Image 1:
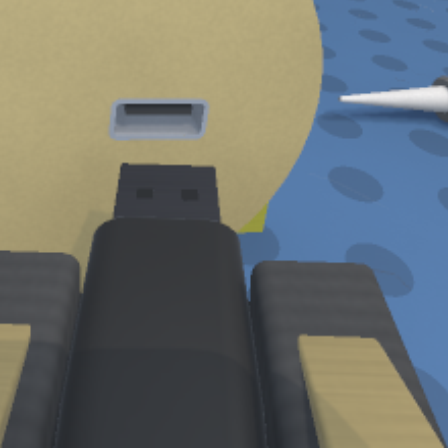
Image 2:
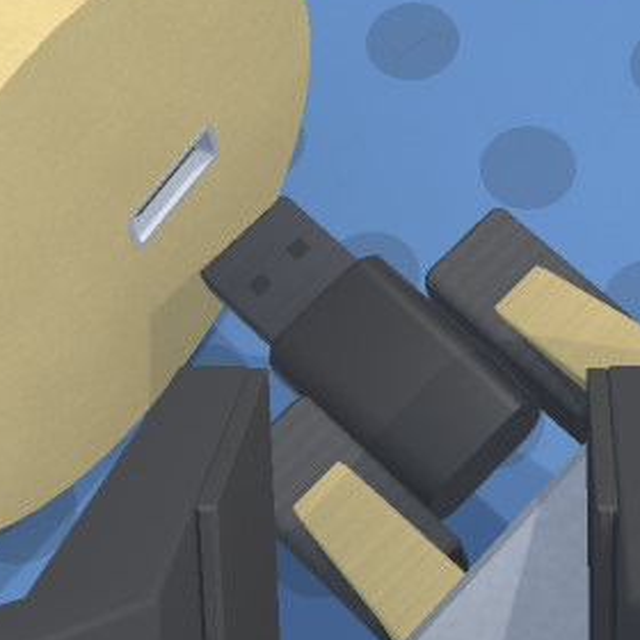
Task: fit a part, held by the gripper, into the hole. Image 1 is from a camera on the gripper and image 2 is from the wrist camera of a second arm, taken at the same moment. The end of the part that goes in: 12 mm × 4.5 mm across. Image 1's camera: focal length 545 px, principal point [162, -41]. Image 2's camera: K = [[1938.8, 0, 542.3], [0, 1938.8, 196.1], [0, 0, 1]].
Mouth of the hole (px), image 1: [159, 119]
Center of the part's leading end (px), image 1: [167, 178]
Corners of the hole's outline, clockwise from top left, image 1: [116, 103], [204, 103], [200, 134], [113, 135]
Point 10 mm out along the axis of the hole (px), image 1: [173, 164]
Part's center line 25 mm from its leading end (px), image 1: [162, 374]
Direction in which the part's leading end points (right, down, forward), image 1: [0.03, -0.27, 0.96]
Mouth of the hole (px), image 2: [174, 186]
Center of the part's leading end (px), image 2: [245, 241]
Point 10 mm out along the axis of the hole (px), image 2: [252, 232]
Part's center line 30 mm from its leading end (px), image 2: [451, 428]
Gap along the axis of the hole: 8.7 mm
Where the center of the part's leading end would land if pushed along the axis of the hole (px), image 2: [178, 202]
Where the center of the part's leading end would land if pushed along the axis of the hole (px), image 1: [156, 138]

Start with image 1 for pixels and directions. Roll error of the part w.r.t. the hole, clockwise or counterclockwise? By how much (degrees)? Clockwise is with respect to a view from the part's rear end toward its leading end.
Counterclockwise, 5°

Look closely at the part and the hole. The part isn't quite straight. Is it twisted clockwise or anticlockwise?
anticlockwise

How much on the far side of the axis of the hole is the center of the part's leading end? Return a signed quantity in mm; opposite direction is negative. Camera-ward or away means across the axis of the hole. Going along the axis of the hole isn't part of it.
2.8

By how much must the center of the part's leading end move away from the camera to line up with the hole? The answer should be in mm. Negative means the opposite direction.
-2.8

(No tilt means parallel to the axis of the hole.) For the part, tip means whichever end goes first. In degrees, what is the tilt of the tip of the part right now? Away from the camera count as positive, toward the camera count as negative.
+4°

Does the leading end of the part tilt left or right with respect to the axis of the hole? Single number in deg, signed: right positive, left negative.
11

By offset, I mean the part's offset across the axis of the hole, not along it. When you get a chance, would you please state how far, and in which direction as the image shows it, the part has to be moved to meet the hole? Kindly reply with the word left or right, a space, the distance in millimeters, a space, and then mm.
right 1.2 mm

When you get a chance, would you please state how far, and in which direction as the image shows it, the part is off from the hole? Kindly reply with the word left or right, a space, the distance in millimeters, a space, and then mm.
left 1.2 mm
